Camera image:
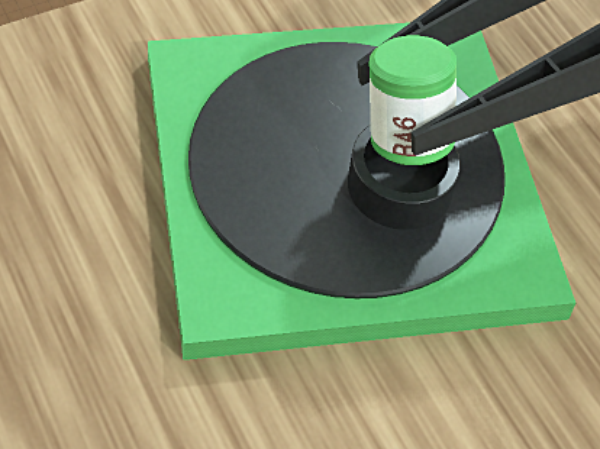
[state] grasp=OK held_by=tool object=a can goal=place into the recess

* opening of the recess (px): (406, 158)
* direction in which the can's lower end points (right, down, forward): [0.06, 0.84, 0.54]
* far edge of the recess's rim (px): (413, 126)
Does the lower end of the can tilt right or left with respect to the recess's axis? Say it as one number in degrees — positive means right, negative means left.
10
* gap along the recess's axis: 10 mm
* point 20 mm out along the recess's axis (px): (413, 124)
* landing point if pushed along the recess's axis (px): (409, 159)
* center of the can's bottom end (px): (413, 142)
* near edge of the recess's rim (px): (398, 191)
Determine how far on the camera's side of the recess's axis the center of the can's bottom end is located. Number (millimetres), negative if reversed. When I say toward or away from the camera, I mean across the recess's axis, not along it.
0
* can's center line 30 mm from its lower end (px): (412, 75)
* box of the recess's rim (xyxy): [364, 125, 448, 193]
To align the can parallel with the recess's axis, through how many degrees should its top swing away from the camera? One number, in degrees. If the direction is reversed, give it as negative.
-13
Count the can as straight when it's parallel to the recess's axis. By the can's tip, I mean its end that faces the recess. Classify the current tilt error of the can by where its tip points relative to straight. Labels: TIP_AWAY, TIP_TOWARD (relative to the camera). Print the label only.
TIP_TOWARD
